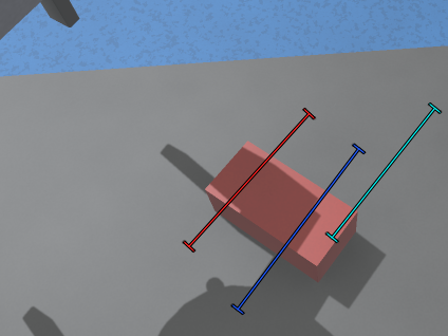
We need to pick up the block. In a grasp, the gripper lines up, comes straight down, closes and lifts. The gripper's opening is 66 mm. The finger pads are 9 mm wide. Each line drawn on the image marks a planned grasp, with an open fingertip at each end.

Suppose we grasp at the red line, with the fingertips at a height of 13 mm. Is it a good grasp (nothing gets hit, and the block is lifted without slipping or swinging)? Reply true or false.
true
